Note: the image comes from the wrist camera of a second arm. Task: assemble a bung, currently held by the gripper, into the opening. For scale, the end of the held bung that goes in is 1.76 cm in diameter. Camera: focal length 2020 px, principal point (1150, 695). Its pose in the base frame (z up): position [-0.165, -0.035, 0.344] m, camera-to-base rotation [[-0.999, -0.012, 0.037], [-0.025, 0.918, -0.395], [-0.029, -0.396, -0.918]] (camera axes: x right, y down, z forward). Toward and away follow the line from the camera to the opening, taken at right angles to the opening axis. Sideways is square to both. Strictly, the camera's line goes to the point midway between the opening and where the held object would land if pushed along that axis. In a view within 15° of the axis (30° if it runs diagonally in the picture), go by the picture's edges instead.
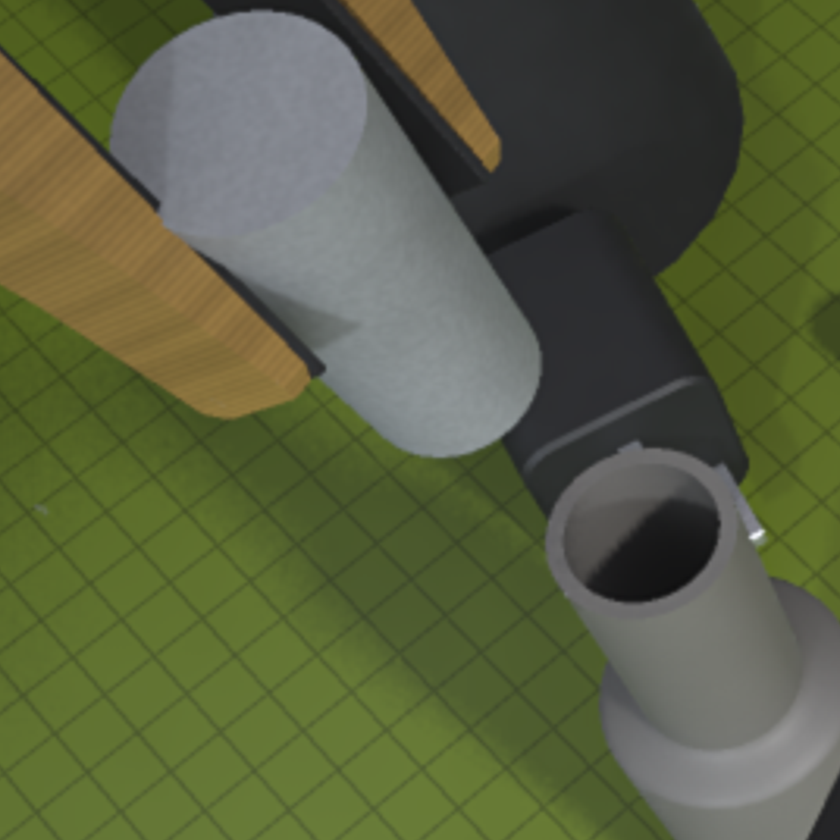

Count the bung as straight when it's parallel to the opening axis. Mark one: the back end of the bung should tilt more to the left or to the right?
right
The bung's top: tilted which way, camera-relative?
Toward the camera.
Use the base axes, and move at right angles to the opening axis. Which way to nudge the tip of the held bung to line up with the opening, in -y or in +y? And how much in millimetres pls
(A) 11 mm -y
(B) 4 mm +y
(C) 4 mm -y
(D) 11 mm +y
A
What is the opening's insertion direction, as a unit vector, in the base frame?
[0.00, 0.00, -1.00]
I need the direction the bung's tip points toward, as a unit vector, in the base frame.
[-0.03, -0.09, -1.00]
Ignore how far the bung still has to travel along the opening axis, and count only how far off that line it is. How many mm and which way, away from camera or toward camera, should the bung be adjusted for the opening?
8 mm away from the camera.
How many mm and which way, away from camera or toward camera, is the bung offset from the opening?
8 mm toward the camera.
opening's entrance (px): (641, 532)
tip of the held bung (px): (451, 373)
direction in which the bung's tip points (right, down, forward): [0.06, 0.31, 0.95]
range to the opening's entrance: 24.0 cm
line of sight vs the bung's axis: 34.8°
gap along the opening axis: 51 mm
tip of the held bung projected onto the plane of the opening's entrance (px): (609, 620)
